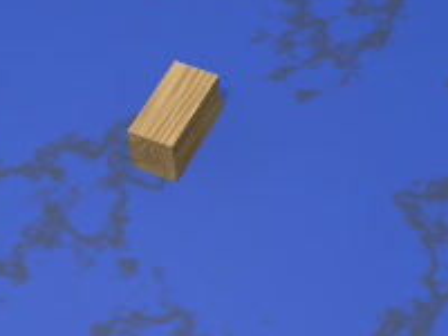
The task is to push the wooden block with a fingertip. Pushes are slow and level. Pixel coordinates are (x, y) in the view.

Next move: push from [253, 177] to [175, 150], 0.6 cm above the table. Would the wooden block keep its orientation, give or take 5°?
No.
